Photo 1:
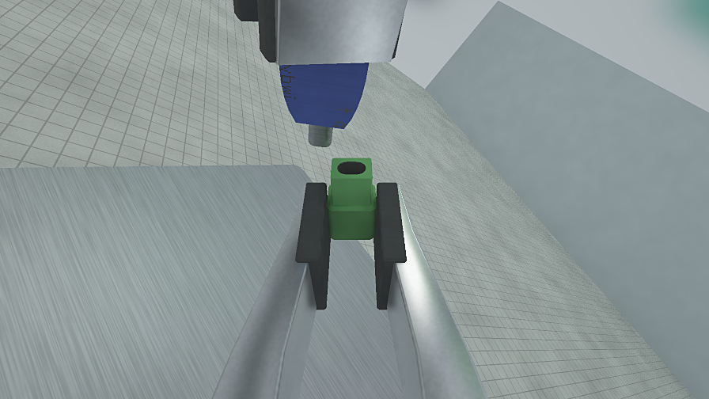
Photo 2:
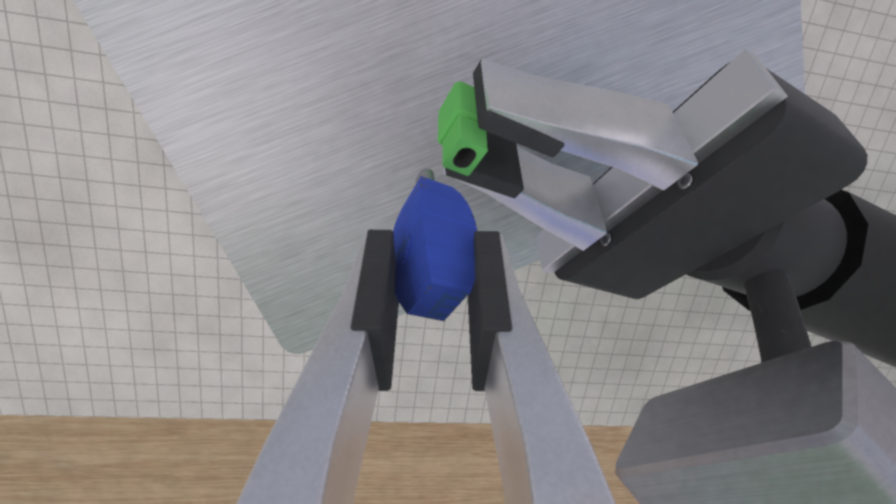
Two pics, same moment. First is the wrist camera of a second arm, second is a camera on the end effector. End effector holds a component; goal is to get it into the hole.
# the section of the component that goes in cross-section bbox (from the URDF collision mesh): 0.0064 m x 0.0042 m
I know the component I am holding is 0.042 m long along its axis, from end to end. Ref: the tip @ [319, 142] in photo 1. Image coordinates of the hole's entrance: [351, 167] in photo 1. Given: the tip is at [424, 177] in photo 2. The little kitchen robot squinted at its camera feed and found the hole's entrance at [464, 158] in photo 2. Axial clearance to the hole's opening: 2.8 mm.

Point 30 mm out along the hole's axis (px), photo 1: [350, 51]
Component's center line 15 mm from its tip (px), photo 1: [323, 93]
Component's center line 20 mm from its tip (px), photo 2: [430, 228]
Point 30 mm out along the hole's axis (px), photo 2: [466, 248]
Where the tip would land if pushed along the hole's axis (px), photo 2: [425, 169]
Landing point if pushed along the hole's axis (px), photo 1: [320, 150]
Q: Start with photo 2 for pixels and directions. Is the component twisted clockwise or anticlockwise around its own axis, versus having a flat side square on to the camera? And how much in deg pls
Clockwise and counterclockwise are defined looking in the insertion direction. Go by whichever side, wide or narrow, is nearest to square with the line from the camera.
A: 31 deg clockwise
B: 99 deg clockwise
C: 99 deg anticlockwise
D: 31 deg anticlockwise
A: A
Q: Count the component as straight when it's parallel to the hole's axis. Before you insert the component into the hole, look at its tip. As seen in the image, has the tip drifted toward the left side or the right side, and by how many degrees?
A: The left side, 6 degrees
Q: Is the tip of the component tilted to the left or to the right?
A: The tip is tilted to the left.
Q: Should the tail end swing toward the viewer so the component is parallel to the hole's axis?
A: No
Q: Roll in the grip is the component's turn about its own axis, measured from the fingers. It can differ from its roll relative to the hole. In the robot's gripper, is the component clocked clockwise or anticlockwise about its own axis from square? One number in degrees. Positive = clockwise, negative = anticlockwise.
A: 27
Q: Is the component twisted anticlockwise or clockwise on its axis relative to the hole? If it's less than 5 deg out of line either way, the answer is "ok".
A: ok
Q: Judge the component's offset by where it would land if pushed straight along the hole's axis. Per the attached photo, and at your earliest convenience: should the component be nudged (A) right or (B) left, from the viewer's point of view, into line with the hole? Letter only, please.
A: A
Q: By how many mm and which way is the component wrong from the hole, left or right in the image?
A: 11 mm left
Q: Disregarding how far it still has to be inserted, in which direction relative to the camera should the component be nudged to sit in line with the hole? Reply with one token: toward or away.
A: toward
